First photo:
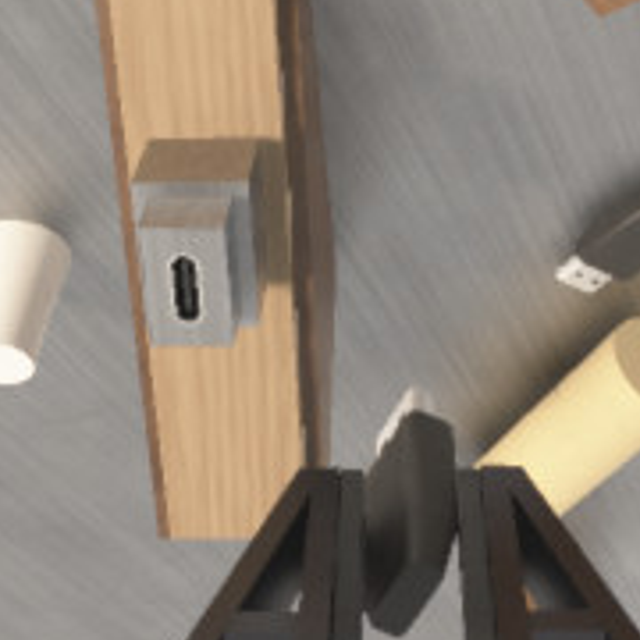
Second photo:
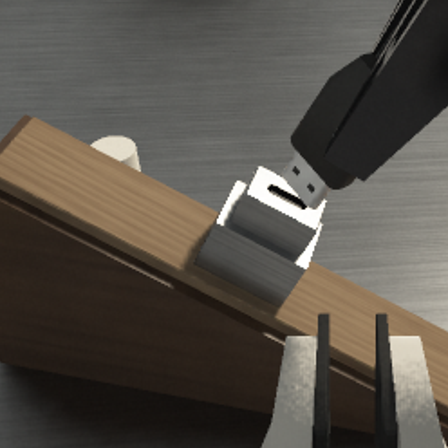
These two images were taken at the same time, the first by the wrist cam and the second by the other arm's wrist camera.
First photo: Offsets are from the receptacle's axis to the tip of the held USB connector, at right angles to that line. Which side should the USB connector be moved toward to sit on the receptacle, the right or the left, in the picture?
left
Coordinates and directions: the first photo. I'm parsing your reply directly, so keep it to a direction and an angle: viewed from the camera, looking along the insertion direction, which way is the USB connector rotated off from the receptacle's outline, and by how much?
clockwise 30°
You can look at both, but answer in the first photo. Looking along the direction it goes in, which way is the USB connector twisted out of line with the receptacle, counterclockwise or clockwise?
It's twisted 30° clockwise out of line.
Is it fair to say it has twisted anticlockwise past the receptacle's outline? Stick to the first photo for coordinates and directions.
No
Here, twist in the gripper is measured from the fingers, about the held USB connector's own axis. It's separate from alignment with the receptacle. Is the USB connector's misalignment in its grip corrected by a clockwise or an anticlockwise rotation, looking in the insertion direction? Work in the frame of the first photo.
Anticlockwise
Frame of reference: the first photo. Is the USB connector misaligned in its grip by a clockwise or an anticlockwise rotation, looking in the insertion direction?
Clockwise
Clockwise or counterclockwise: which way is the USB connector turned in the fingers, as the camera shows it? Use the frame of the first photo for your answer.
clockwise
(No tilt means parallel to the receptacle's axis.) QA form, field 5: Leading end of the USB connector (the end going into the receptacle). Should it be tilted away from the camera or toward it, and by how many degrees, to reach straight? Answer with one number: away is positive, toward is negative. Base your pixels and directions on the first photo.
-2°
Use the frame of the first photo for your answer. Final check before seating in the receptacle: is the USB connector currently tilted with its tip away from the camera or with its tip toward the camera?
It is tilted with its tip 2° away from the camera.
